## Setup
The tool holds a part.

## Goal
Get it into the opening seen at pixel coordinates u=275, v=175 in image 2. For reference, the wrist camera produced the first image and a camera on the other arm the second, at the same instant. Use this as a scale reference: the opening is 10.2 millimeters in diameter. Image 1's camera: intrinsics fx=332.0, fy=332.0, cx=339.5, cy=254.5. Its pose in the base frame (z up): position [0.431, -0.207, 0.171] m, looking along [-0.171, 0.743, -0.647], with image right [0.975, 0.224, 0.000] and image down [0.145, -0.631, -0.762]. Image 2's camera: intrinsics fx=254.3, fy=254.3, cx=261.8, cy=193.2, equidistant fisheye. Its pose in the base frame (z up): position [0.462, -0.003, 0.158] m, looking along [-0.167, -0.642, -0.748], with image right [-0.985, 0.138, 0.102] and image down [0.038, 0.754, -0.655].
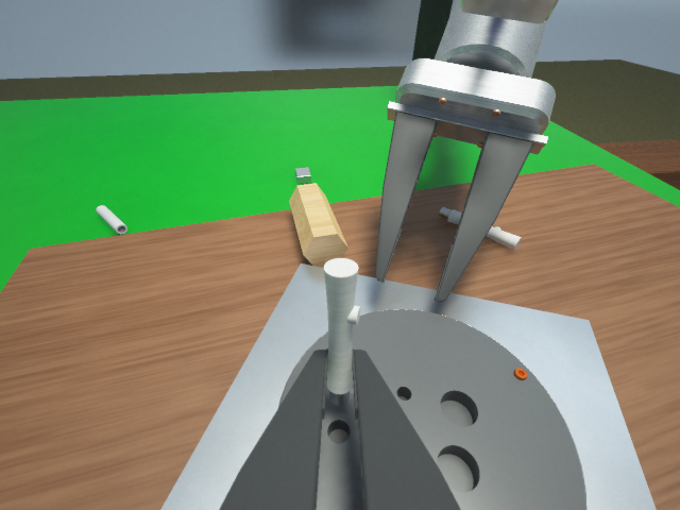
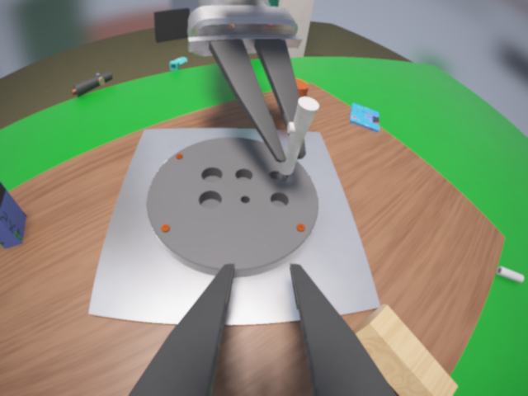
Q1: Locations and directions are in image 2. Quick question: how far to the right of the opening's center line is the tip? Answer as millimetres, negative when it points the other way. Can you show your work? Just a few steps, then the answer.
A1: Tip at (282, 176), opening at (275, 175)
Gap along the axis ≈ 9.4 mm
Pushed straight in, it lands at (280, 184)
Its miss has a component of 6.9 px right
Scale that way ≈ 1.24 px/mm
Offset = 6.9 / 1.24 = 5.6 mm
So: 5.6
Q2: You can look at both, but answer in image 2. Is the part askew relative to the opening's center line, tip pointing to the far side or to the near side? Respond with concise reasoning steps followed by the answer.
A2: If it were straight, the part would be seen about 46° from end-on
It's seen about 38° from end-on
Its back end leans 46 - 38 = 8° to the near side, so its tip points to the far side
So: Far side
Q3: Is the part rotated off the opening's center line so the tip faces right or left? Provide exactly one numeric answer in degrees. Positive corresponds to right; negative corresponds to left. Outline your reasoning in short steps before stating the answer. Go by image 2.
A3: Tip at (282, 176)
50 mm back along its center line: (299, 129)
If it were straight, that would be at (294, 121)
The difference has a component of 6.2 px right
At about 1.59 px/mm, that's 6.2 / 1.59 = 3.9 mm
Its back end leans asin(3.9 / 50) = 4° that way, so its tip points left
So: -4
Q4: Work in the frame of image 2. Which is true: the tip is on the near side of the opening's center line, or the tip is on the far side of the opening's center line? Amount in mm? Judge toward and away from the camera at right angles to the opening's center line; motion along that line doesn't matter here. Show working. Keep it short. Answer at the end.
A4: Image 2: tip at (282, 176), opening at (275, 175)
Image 1: tip at (339, 397), opening at (338, 431)
Let g be the gap along the axis, d the offset away from image 2's camera, and s the offset to the right in image 2
s ≈ 5.6 mm
In image 2 it looks 0.0 mm out along the axis: 0.72 g + 0.69 d - 0.01 s = 0.0
In image 1 it looks 13.8 mm out along the axis: 0.37 g - 0.79 d + 0.5 s = 13.8
Solving: g = 9.3 mm, d = -9.6 mm
So: Near side, 9.6 mm
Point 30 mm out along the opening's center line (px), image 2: (281, 146)
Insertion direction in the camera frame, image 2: [-0.10, 0.66, 0.75]
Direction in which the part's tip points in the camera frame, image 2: [-0.15, 0.53, 0.84]
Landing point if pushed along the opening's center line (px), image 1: (339, 406)
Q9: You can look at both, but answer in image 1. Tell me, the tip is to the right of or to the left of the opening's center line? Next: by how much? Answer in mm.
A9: Right, 0.4 mm
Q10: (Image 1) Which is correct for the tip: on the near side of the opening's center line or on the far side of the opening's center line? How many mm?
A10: Far side, 11.1 mm
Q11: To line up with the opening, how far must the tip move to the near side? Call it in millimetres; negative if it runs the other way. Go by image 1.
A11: 11.1
